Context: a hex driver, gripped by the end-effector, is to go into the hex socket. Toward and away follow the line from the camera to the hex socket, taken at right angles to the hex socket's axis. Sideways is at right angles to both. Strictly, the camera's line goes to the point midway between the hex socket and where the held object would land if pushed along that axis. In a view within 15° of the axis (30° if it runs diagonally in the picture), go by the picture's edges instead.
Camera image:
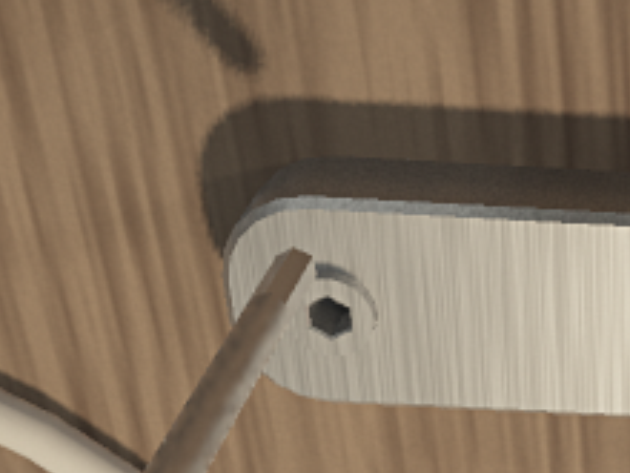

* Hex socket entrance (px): (328, 318)
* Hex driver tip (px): (297, 264)
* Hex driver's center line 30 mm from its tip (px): (201, 427)
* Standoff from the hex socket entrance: 8 mm
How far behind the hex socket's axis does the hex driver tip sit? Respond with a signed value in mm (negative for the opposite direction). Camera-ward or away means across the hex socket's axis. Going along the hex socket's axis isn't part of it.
-9
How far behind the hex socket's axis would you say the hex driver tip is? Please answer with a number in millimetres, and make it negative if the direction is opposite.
-9
